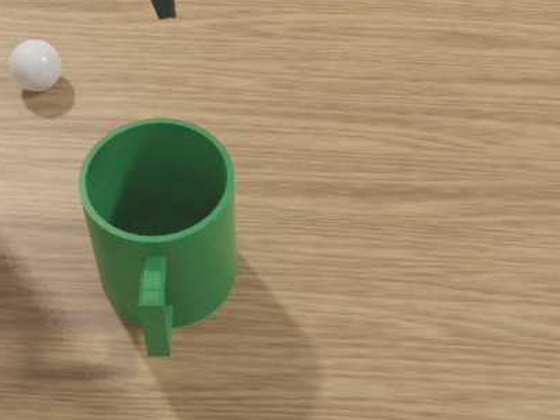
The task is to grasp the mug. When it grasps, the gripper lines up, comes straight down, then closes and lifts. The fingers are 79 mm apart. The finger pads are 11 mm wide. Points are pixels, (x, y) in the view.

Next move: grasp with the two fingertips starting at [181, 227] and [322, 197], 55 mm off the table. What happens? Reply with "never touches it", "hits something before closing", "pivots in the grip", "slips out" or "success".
success
